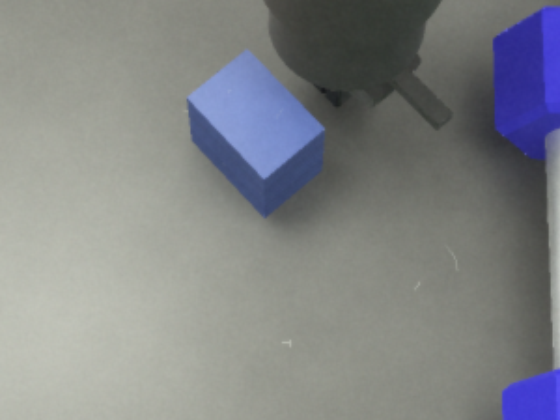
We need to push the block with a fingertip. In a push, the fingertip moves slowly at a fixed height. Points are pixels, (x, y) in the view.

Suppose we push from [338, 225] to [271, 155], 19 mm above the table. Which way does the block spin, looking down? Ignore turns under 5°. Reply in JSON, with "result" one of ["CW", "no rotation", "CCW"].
{"result": "no rotation"}
